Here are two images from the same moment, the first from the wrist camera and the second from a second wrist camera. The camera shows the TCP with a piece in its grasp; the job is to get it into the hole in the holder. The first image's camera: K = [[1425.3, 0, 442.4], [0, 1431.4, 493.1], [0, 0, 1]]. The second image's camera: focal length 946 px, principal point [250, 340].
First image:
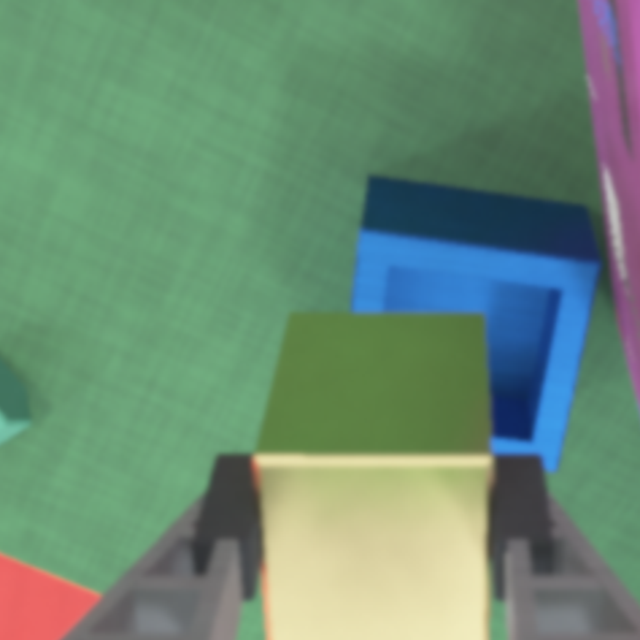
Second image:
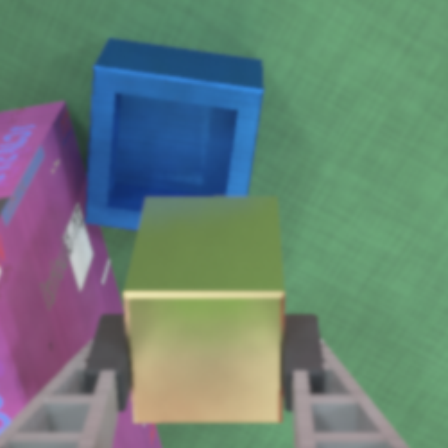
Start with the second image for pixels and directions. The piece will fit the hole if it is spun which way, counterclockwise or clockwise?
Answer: clockwise

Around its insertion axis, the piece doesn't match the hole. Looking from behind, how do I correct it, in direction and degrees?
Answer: Clockwise by 8°

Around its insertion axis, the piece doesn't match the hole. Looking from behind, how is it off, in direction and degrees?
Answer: Counter-clockwise by 8°

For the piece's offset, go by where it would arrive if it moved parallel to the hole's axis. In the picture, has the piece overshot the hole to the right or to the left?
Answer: It has overshot to the right.

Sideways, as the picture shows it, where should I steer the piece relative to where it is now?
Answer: Further left

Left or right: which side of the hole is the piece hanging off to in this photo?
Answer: right

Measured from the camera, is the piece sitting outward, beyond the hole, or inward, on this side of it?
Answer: Outward

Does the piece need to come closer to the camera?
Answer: Yes.
